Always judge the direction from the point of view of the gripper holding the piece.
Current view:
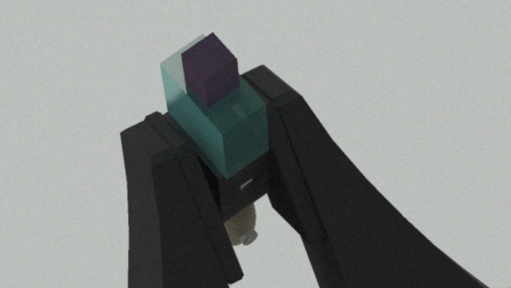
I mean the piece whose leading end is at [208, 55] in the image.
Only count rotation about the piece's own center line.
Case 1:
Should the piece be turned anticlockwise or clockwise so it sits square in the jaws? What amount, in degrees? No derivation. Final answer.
anticlockwise, 10°

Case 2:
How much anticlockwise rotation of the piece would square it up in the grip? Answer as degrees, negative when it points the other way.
10
